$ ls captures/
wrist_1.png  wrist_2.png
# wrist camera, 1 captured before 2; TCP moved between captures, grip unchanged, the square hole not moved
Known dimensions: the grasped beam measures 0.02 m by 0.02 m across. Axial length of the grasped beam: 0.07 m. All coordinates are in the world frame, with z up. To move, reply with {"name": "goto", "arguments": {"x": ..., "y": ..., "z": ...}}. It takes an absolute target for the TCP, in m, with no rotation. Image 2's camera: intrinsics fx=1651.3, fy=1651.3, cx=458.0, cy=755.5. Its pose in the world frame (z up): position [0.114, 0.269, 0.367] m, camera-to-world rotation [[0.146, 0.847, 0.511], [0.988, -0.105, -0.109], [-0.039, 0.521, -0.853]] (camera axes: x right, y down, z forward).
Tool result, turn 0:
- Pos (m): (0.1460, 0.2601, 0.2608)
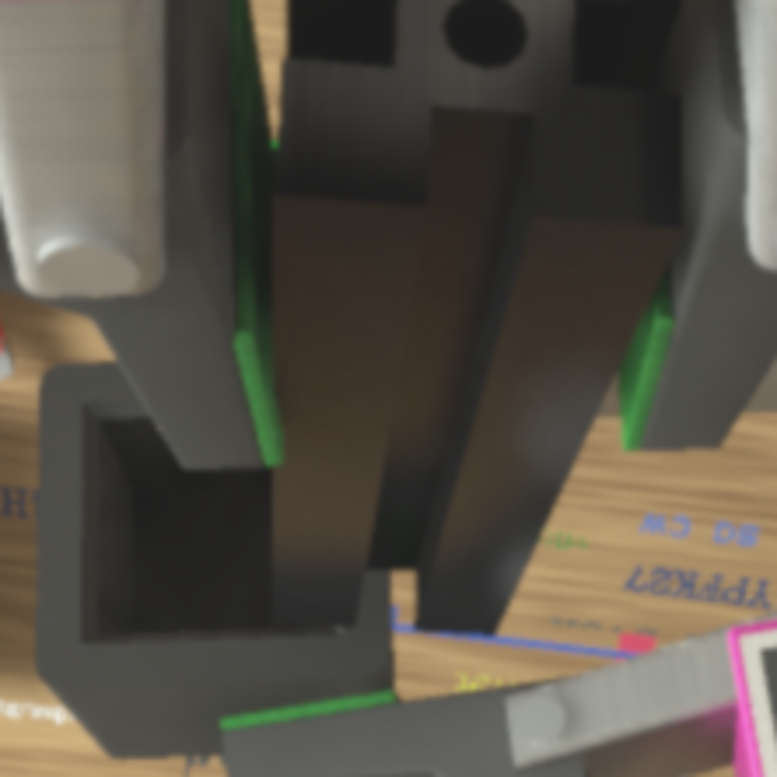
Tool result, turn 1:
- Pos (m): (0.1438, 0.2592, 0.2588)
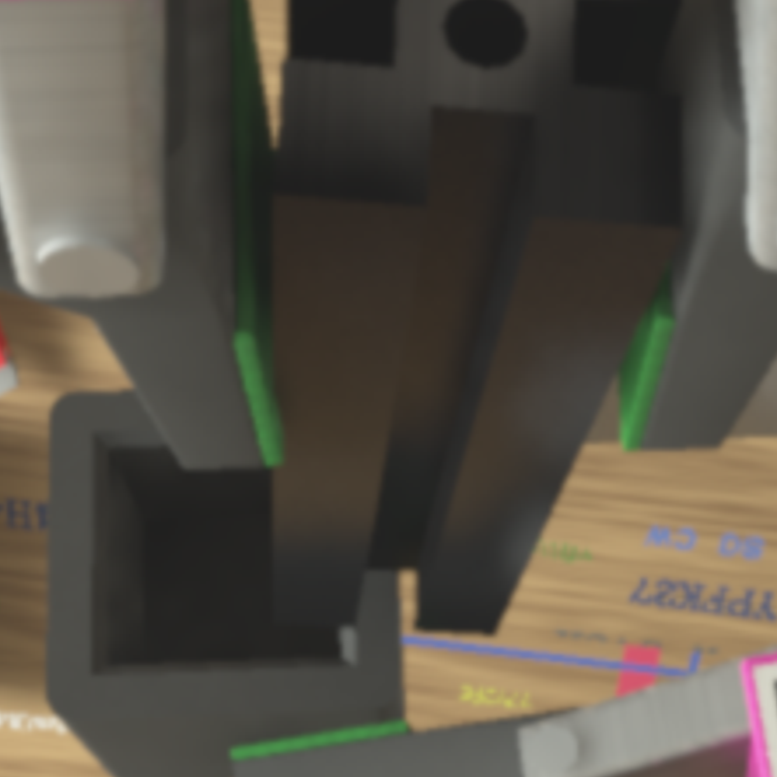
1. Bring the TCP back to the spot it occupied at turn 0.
{"name": "goto", "arguments": {"x": 0.1460, "y": 0.2601, "z": 0.2608}}
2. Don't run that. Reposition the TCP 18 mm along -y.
{"name": "goto", "arguments": {"x": 0.1438, "y": 0.2412, "z": 0.2588}}
